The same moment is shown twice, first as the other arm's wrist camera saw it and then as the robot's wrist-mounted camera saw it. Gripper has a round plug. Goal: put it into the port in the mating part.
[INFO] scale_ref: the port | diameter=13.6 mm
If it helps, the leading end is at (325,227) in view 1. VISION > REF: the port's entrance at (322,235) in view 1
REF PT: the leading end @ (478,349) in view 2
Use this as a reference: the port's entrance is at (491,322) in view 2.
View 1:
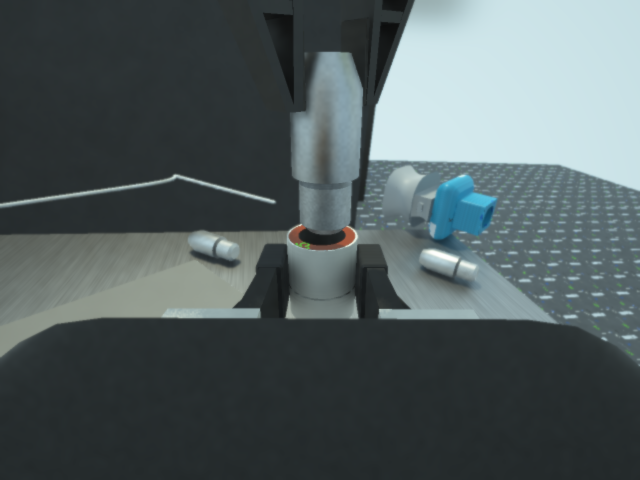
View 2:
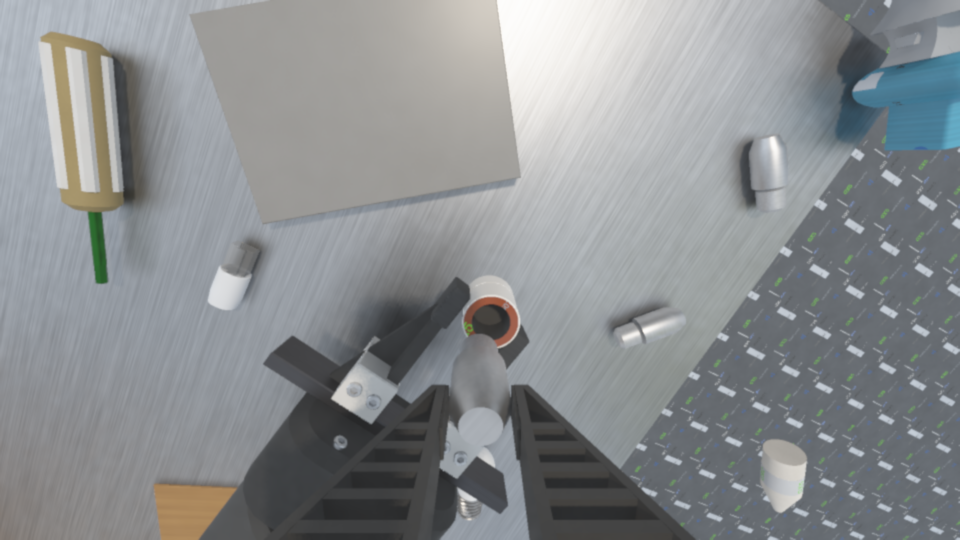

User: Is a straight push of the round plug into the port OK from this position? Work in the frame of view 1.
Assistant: Not yet. Shift the round plug 0.8 mm left and 8.3 mm away from the camera. Then guide it straight in.
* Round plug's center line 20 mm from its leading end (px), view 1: (325,149)
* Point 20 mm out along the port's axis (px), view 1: (321,165)
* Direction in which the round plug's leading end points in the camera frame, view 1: [0.00, 0.90, 0.43]
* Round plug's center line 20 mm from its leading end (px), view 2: (479,380)
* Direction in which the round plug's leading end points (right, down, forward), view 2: [-0.02, -0.25, 0.97]
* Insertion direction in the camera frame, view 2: [-0.01, -0.25, 0.97]
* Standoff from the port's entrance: 6.0 mm
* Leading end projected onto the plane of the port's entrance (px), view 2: (478,341)
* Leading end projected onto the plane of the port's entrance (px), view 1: (325,248)
